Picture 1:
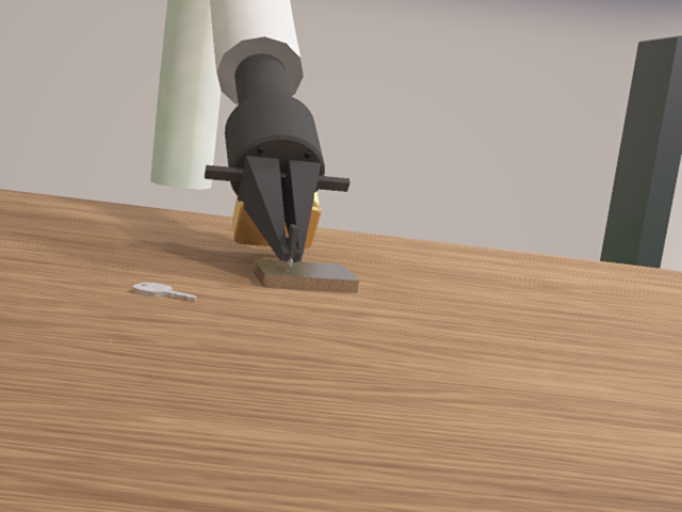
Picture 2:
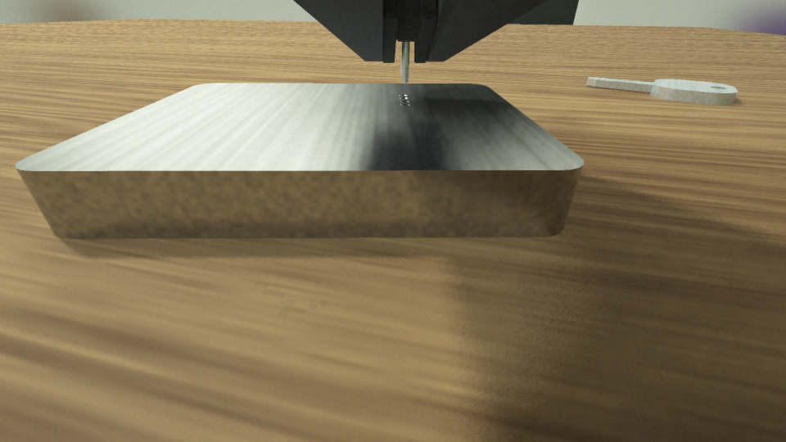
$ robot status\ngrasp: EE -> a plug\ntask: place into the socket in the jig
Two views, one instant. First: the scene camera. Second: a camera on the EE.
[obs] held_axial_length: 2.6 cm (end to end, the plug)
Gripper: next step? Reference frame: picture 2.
It's lined up and straight, so slide it straight in.
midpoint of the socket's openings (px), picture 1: (289, 270)
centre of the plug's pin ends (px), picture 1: (289, 265)
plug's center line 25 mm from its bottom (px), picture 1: (293, 227)
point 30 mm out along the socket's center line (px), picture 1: (294, 226)
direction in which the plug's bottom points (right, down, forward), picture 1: [-0.12, 0.98, 0.18]
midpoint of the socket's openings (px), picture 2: (403, 100)
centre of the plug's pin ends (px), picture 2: (404, 78)
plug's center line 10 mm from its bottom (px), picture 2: (406, 14)
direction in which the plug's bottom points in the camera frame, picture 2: [0.00, 0.86, 0.52]
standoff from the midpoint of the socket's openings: 4 mm
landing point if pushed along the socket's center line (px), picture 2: (403, 99)
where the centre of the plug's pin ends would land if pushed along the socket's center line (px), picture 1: (289, 270)
